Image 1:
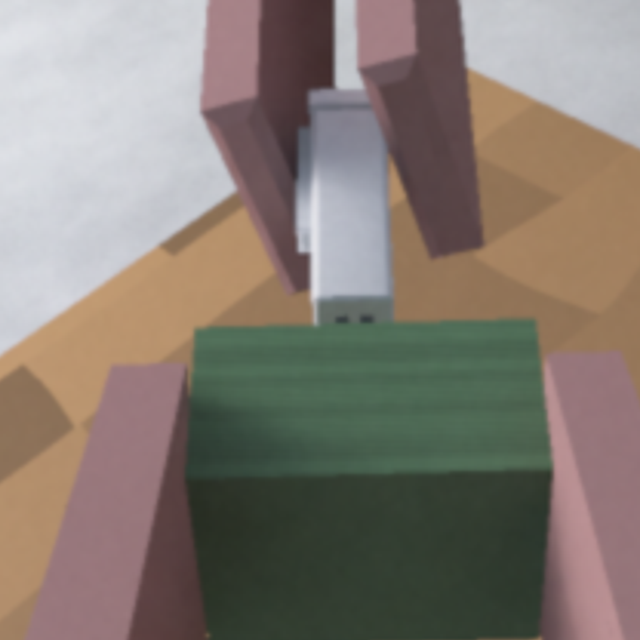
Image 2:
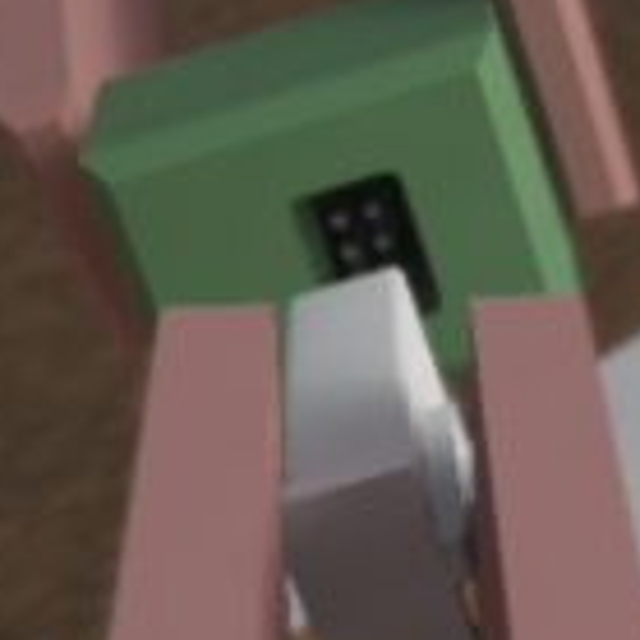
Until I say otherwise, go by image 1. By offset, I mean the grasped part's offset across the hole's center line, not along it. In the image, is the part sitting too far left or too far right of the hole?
Right
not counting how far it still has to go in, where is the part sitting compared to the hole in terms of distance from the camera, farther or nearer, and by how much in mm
farther, 1.9 mm
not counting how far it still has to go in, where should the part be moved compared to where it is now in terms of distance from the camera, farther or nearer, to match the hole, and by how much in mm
nearer, 1.9 mm
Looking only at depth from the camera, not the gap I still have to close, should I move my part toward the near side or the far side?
Toward the near side.
